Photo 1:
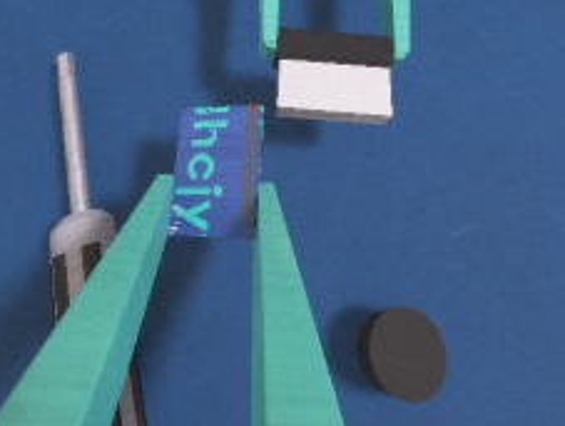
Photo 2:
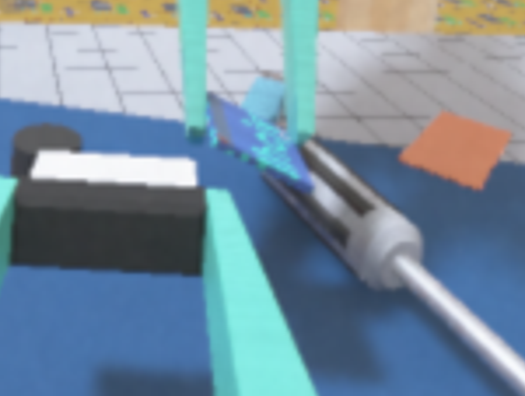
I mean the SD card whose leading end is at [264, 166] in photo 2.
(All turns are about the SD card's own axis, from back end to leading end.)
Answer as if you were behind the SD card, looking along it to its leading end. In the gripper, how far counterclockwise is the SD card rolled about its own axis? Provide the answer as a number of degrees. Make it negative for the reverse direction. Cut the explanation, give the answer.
24.5
